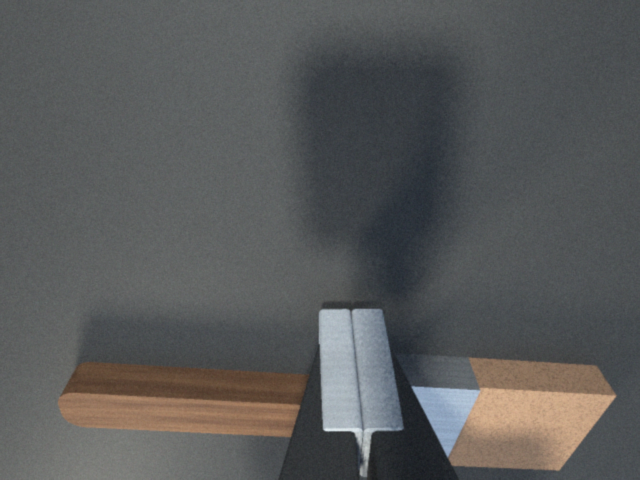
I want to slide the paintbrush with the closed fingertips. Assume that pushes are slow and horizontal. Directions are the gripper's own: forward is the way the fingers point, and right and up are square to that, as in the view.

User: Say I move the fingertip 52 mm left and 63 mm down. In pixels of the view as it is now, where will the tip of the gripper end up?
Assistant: [204, 454]

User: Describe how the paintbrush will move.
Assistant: It slides, and turns counterclockwise by about 25° (seen from above).
